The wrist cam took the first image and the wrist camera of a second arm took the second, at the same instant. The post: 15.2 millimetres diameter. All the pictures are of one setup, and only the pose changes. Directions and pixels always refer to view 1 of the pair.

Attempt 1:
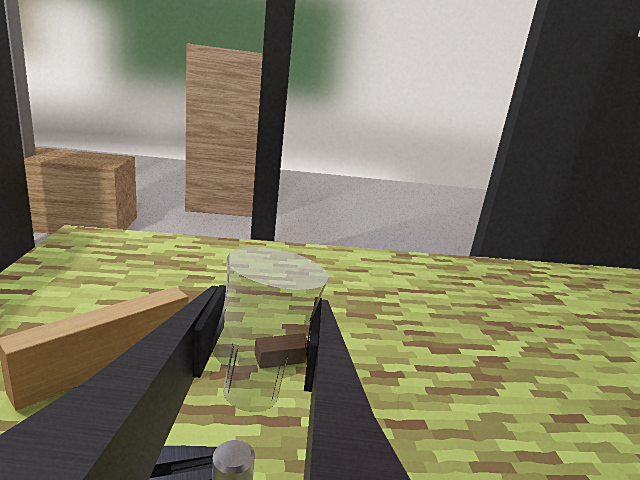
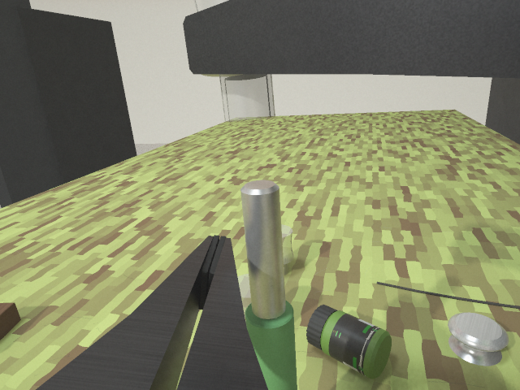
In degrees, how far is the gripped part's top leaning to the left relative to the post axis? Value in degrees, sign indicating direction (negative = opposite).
-6.8

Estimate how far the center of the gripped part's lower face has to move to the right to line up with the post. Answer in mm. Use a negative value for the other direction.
-4.4

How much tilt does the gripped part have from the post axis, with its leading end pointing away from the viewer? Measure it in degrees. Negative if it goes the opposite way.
-3.6
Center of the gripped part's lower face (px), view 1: [250, 393]
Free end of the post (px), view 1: [234, 453]
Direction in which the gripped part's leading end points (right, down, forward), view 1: [-0.23, 0.93, 0.28]
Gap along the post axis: 24.6 mm

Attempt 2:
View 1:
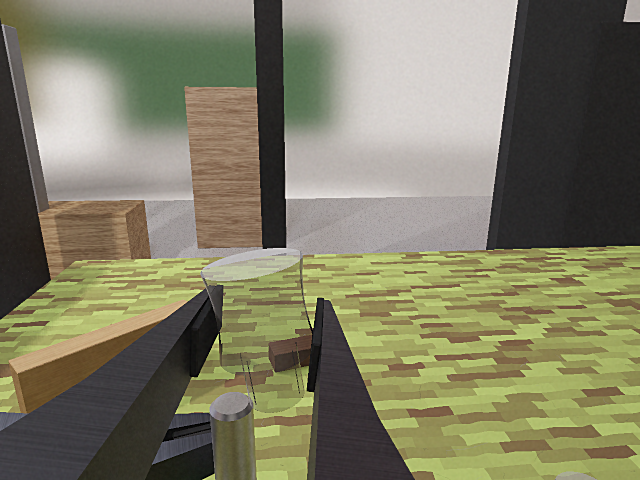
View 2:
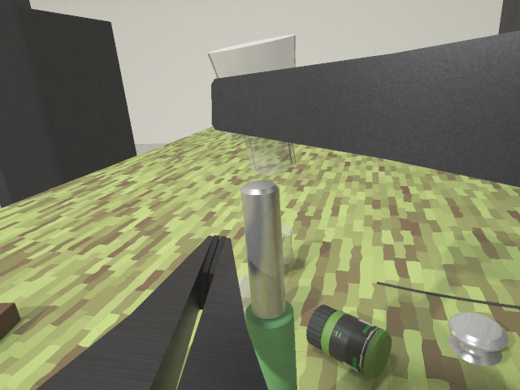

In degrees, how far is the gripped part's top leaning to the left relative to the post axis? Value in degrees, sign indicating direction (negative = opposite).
7.8

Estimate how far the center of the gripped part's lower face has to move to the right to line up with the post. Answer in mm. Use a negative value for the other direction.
-16.1

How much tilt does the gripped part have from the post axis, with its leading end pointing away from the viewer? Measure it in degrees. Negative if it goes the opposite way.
-5.2
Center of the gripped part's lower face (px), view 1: [277, 395]
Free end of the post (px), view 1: [231, 402]
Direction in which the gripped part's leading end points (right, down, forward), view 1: [0.14, 0.96, 0.23]
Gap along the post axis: 2.9 mm

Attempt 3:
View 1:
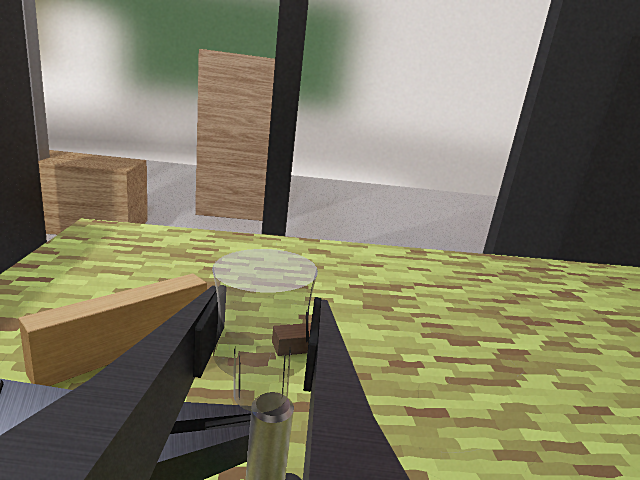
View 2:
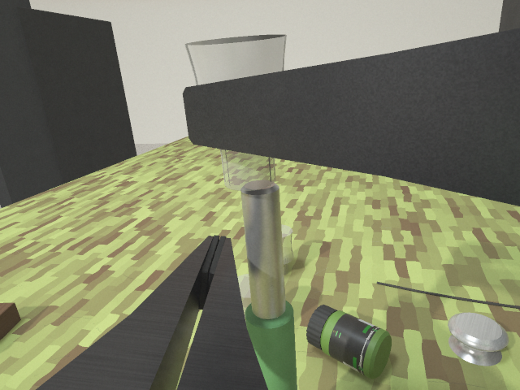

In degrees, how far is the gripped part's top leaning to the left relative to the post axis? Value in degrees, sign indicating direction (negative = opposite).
2.4

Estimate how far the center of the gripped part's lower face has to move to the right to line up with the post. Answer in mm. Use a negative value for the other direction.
4.7
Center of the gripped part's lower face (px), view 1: [261, 393]
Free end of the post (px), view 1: [273, 403]
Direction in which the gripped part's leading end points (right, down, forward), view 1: [-0.08, 0.94, 0.35]
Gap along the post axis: 2.5 mm

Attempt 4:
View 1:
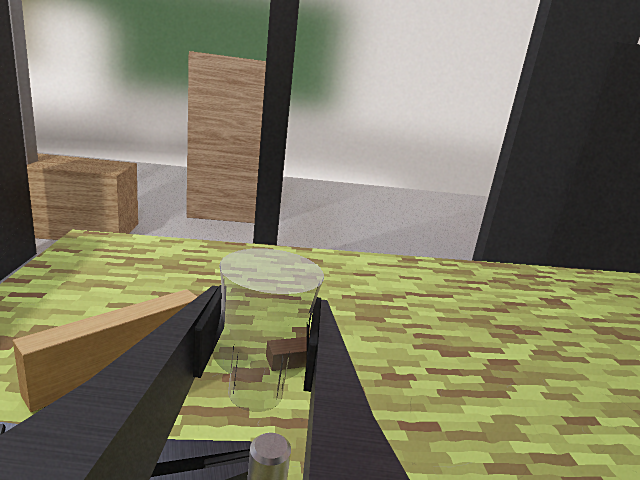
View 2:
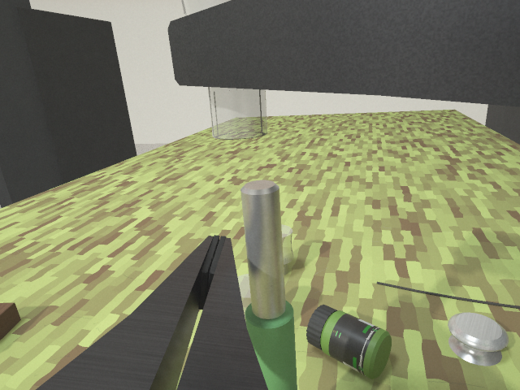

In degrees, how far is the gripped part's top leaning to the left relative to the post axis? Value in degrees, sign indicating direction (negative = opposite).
-2.4

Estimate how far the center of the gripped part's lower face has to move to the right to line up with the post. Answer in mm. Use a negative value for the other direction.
7.4
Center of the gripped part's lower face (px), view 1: [255, 392]
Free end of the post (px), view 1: [271, 445]
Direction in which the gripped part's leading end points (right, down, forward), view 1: [-0.16, 0.93, 0.34]
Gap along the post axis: 20.6 mm

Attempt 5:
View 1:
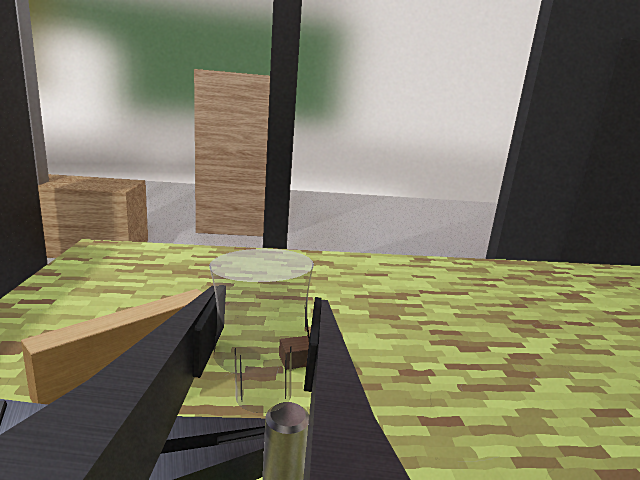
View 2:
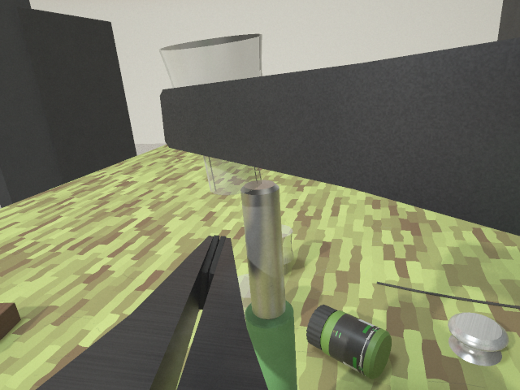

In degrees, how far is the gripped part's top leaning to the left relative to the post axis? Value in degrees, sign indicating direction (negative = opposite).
3.1

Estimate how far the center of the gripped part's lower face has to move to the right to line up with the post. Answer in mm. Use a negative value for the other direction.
8.8

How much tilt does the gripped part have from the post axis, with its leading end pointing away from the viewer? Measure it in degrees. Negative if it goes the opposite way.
-3.0
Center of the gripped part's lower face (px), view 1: [263, 395]
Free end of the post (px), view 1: [288, 413]
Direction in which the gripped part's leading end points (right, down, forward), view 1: [-0.03, 0.96, 0.27]
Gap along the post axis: 2.3 mm

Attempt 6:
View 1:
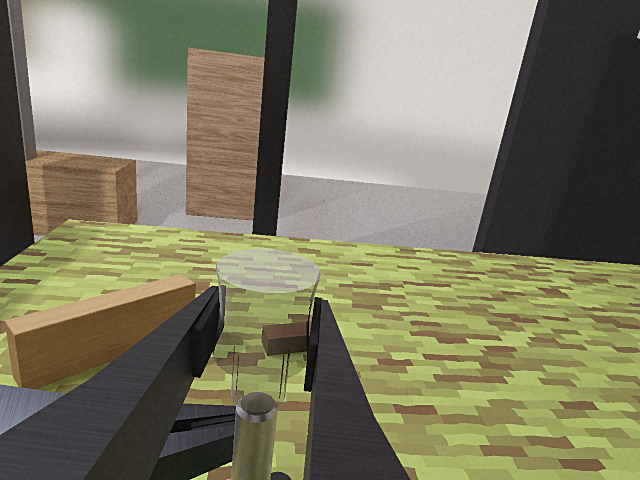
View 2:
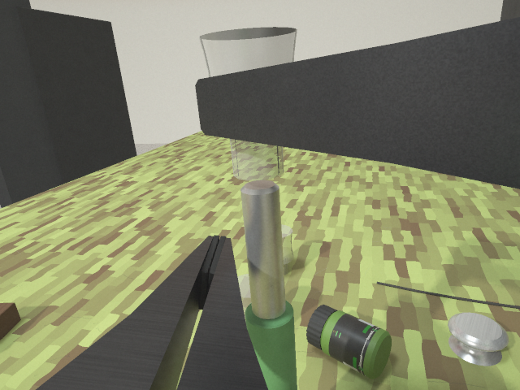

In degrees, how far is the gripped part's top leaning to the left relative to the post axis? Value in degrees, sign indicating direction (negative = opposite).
0.0

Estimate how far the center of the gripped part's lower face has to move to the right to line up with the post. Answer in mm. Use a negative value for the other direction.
0.0

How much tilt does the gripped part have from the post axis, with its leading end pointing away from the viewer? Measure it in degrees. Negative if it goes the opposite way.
0.0
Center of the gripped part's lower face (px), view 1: [258, 393]
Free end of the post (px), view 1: [257, 403]
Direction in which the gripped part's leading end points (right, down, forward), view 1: [-0.12, 0.93, 0.34]
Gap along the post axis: 4.5 mm
